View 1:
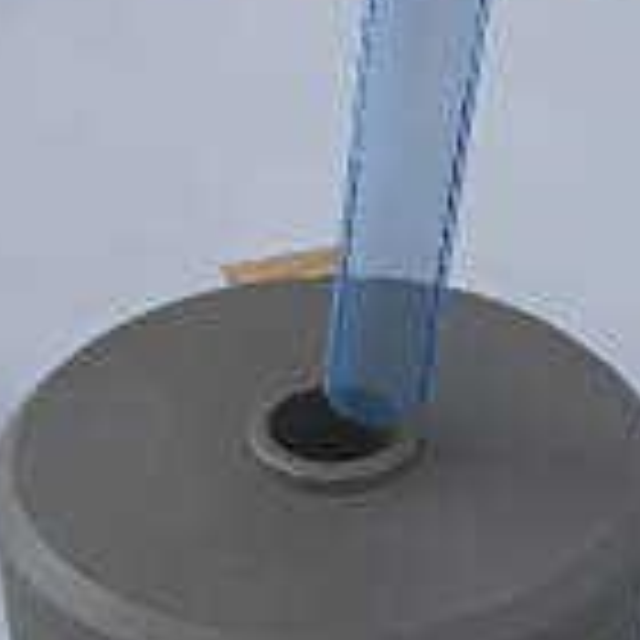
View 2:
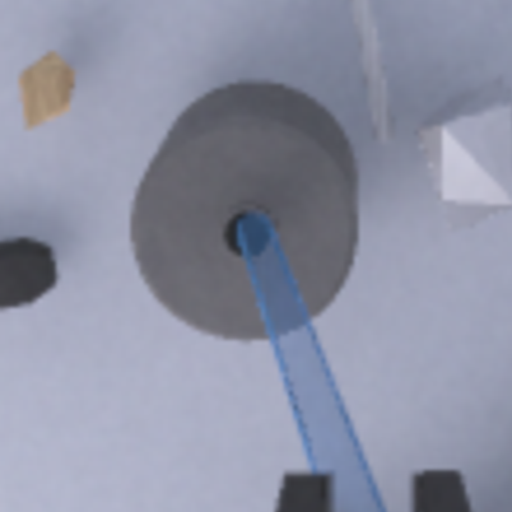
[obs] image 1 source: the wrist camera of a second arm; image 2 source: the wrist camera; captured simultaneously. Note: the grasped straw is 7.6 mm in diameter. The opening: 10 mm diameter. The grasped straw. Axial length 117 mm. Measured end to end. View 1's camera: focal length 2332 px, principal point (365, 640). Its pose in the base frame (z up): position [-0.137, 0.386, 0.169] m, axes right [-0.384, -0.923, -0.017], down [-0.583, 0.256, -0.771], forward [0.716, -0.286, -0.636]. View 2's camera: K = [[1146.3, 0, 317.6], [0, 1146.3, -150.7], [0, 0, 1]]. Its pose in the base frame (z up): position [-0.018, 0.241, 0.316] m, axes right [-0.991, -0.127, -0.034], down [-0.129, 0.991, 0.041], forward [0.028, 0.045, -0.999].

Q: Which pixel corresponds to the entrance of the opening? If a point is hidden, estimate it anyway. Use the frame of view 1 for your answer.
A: (335, 423)
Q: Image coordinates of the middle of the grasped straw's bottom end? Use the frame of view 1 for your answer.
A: (377, 389)
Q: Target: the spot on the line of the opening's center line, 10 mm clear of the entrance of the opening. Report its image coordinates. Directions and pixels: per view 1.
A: (331, 303)
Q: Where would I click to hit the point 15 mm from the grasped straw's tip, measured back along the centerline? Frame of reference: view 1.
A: (398, 228)
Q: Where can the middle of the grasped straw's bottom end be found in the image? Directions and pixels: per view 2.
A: (254, 228)
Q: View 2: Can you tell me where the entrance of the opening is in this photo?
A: (247, 234)
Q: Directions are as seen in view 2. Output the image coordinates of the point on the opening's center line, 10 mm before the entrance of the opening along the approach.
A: (242, 253)
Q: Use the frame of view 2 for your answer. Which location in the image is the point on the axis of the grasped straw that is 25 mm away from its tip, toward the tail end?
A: (271, 277)
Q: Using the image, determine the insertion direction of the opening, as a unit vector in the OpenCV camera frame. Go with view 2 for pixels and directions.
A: [0.03, -0.04, 1.00]
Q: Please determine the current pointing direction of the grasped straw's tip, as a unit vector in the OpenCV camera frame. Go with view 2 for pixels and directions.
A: [-0.19, -0.05, 0.98]
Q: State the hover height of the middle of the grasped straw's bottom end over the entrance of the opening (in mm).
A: 3.1
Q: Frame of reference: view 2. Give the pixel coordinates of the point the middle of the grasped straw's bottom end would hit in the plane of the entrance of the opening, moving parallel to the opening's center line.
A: (255, 223)
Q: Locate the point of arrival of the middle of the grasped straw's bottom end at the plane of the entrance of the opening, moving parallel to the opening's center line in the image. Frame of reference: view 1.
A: (377, 425)
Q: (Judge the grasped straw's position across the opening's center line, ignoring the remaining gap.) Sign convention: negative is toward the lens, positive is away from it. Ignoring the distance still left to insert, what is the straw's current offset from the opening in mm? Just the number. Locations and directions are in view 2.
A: -2.9
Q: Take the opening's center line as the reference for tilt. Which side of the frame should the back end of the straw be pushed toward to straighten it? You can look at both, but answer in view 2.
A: Left
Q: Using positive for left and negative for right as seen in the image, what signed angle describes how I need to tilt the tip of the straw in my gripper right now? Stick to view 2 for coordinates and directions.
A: -12°
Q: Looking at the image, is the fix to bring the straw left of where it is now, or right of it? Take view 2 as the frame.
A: The fix is to bring it left.
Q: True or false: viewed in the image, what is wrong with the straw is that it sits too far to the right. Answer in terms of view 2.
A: True
